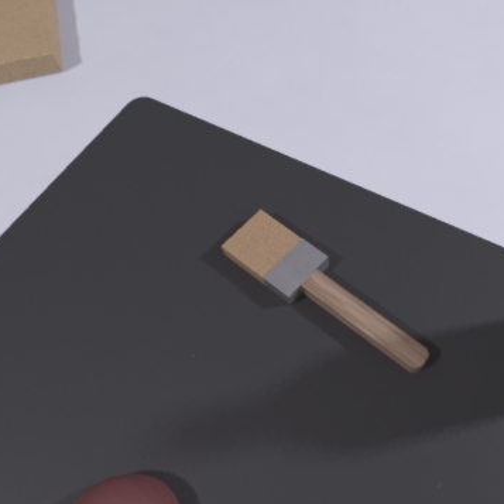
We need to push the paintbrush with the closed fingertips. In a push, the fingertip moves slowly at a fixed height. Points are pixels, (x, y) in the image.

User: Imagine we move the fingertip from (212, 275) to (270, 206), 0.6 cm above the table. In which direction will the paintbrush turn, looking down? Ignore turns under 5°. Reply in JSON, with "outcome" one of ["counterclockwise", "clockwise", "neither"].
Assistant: {"outcome": "clockwise"}
